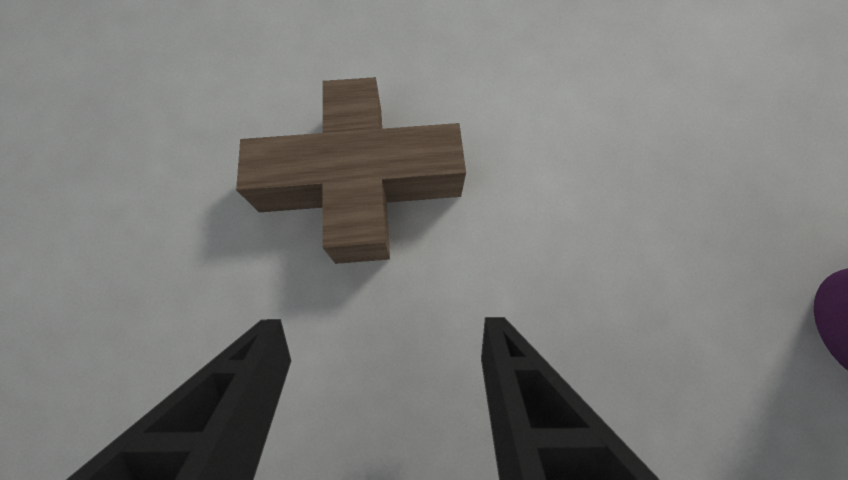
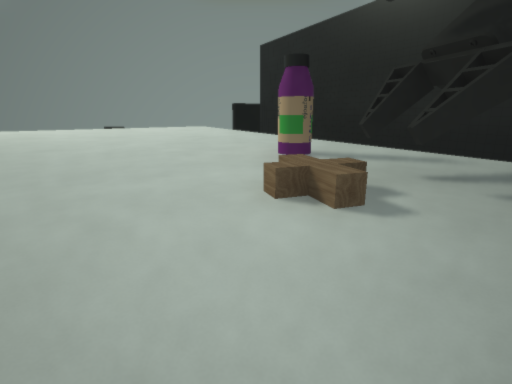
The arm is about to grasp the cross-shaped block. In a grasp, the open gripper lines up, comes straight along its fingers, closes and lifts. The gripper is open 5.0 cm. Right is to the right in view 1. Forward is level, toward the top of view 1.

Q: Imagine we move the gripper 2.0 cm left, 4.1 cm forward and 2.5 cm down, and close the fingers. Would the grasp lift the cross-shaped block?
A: Yes.

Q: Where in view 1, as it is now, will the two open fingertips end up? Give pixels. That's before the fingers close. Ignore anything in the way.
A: [264, 226] and [408, 225]

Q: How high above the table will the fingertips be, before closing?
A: 1.1 cm

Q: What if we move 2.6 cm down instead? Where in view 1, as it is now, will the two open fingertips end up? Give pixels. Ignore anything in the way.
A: [313, 347] and [471, 346]

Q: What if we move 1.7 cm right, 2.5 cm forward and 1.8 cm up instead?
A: [344, 224] and [560, 222]
